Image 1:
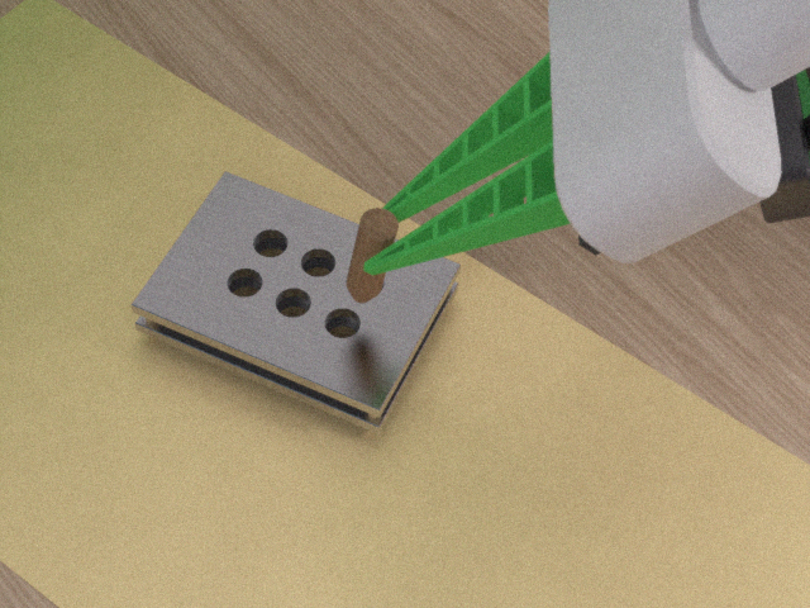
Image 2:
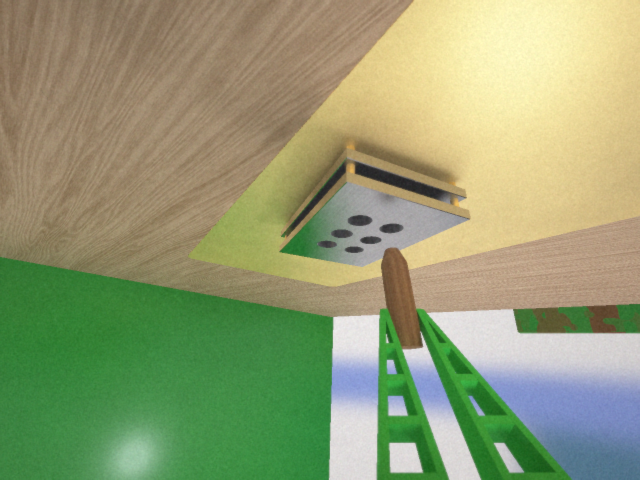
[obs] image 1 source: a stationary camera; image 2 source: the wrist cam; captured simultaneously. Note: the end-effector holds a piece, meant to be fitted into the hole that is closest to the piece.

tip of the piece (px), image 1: x=361, y=295
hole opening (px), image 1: x=342, y=323
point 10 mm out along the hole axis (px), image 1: x=342, y=311
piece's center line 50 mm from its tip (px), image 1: x=376, y=236
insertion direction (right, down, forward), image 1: [-0.03, 0.56, 0.83]
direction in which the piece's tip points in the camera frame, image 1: [-0.15, 0.49, 0.86]
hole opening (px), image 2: x=391, y=228
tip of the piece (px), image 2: x=391, y=250
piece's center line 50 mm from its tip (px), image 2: x=404, y=329
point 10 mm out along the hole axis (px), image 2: x=392, y=241
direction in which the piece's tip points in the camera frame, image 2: [-0.02, -0.88, 0.48]
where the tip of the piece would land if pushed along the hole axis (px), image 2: x=390, y=223
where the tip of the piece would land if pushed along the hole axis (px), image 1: x=361, y=318
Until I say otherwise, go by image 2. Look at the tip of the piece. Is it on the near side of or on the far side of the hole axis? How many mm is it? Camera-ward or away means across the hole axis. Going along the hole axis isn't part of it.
near side, 9.0 mm
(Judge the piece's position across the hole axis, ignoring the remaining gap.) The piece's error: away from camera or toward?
Toward the camera.
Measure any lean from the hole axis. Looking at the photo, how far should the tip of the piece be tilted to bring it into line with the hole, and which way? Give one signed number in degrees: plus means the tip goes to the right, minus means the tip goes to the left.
5.5°
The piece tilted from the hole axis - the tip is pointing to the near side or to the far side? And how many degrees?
far side, 5.7°
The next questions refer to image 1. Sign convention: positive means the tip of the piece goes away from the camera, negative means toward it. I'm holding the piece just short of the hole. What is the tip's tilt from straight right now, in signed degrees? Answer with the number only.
4.2
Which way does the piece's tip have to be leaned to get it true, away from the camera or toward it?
Toward
